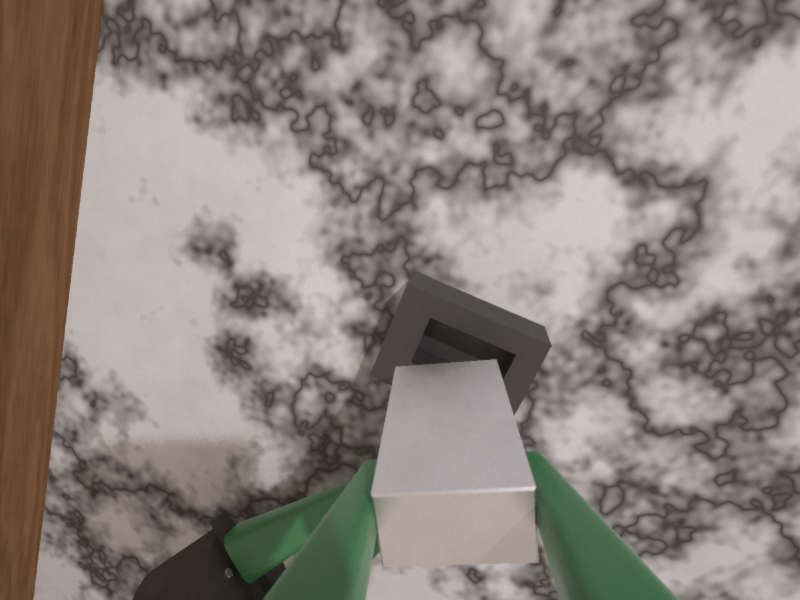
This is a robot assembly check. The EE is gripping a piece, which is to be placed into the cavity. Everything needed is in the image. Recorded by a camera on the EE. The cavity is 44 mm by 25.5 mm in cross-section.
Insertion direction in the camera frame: [0.18, -0.25, 0.95]

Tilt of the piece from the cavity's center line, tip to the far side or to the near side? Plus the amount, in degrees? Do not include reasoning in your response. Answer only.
Near side, 1°
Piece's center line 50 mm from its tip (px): (451, 459)
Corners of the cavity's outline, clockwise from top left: (430, 317), (516, 354), (493, 399), (410, 362)
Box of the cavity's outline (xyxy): [410, 317, 516, 399]
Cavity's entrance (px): (462, 358)
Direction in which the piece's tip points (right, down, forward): [0.07, -0.29, 0.95]
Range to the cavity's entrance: 22.6 cm
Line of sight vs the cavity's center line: 22°

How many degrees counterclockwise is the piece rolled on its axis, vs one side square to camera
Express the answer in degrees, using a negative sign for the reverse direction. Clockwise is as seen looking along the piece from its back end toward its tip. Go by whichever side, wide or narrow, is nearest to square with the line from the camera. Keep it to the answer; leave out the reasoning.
+2

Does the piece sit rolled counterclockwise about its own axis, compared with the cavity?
Yes

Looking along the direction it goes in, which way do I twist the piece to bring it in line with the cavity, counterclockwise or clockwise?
Twist it 28° clockwise.
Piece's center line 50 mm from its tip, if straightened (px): (435, 453)
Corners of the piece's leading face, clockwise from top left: (397, 367), (494, 360), (497, 408), (403, 414)
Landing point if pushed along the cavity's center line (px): (452, 365)

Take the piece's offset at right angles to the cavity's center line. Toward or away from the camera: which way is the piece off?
Away from the camera

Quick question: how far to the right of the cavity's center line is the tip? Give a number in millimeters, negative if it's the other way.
-4.2

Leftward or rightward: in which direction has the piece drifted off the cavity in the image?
Leftward
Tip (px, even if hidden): (447, 388)
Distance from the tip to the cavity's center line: 6.1 mm
